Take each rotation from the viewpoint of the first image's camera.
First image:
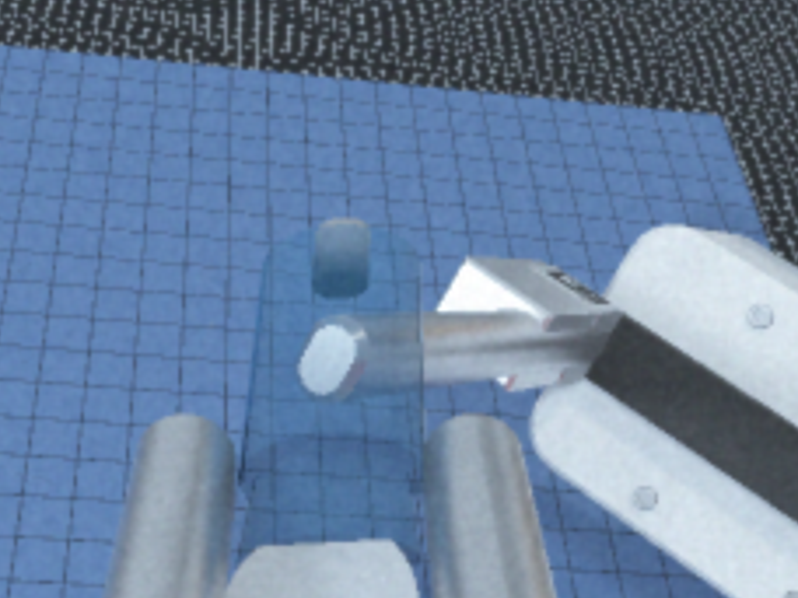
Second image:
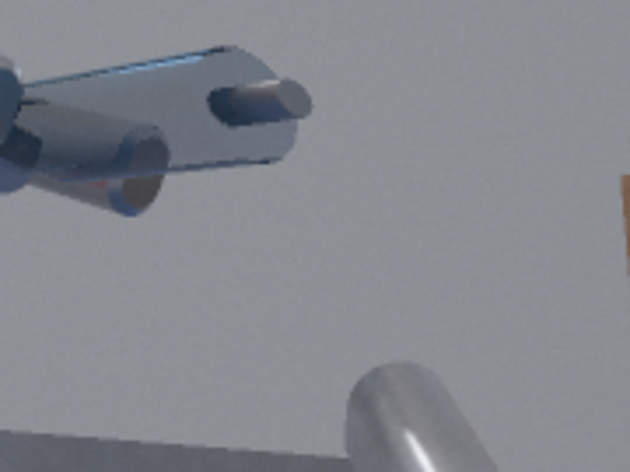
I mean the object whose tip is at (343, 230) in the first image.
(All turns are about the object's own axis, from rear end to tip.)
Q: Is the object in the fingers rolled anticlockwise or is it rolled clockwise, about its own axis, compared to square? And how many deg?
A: anticlockwise, 7°
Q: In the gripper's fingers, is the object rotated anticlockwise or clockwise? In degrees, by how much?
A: anticlockwise, 7°
